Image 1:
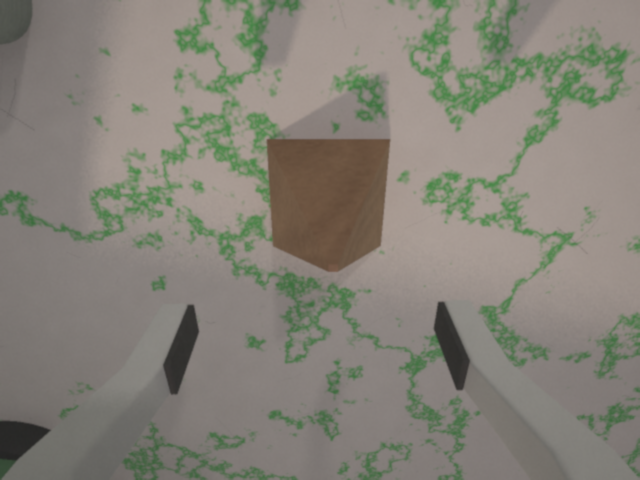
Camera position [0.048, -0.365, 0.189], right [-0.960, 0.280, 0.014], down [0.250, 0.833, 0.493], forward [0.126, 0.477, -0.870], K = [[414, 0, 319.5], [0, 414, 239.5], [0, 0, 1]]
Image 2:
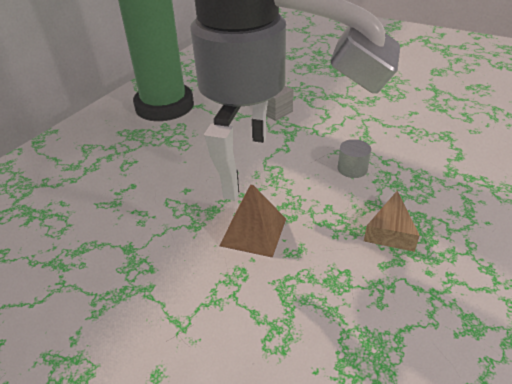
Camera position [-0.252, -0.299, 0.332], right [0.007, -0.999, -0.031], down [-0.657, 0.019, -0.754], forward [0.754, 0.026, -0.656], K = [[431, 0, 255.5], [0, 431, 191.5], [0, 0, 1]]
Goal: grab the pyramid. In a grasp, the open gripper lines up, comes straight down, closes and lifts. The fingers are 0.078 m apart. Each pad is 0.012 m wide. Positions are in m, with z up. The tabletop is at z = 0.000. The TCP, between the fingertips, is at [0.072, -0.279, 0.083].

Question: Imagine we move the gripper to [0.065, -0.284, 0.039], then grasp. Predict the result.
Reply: It's held firmly, and lifts cleanly.

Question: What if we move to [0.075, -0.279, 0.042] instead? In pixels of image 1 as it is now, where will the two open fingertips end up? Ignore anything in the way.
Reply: [215, 253] and [403, 251]

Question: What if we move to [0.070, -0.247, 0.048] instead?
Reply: [251, 318] and [429, 316]

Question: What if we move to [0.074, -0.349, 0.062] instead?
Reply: [109, 95] and [376, 93]

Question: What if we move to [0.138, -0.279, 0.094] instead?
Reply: [2, 385] and [243, 381]
